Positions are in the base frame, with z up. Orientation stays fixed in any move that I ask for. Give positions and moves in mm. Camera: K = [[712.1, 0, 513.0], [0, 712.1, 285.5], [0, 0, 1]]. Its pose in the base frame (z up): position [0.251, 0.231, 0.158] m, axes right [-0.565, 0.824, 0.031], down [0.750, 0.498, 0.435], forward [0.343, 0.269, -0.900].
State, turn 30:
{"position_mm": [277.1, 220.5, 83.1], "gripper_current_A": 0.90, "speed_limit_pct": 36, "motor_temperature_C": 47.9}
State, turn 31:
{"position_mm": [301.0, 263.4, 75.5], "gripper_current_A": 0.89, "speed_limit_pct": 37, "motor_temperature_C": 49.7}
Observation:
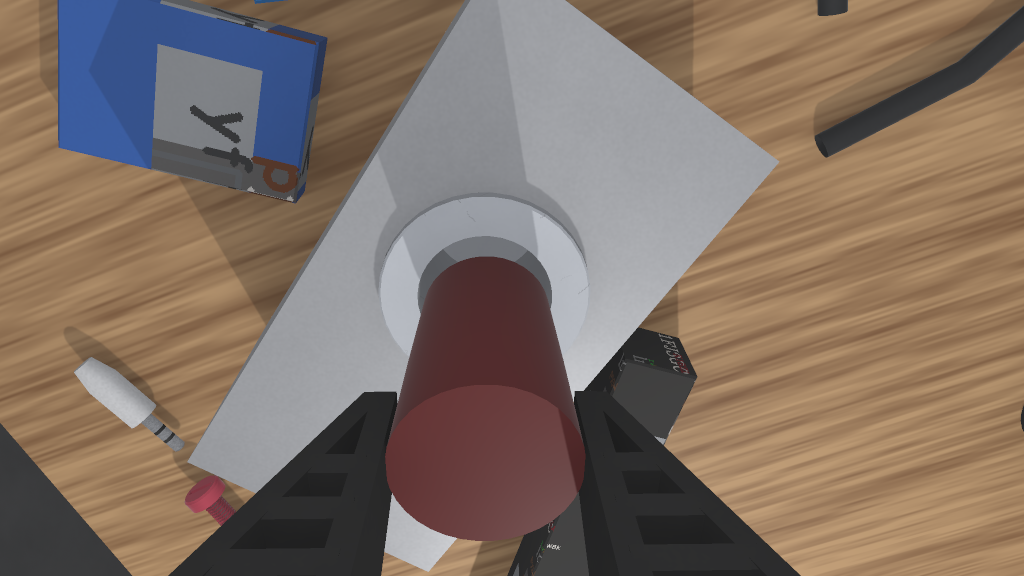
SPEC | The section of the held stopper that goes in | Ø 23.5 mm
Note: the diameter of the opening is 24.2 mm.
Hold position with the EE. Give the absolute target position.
[301.0, 263.4, 75.5]
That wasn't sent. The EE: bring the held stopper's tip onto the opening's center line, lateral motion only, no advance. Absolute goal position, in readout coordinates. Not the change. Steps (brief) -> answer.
Now at [301.0, 263.4, 75.5]
Move by [0.1, -0.3, 0.0]
x: 301.0 + 0.1 = 301.1
y: 263.4 - 0.3 = 263.1
z: 75.5 + 0.0 = 75.5
So: [301.1, 263.1, 75.5]
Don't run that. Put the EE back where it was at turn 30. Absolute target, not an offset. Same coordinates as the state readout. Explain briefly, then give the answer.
Now at [301.0, 263.4, 75.5]
Move by [-23.9, -42.9, 7.6]
x: 301.0 - 23.9 = 277.1
y: 263.4 - 42.9 = 220.5
z: 75.5 + 7.6 = 83.1
So: [277.1, 220.5, 83.1]
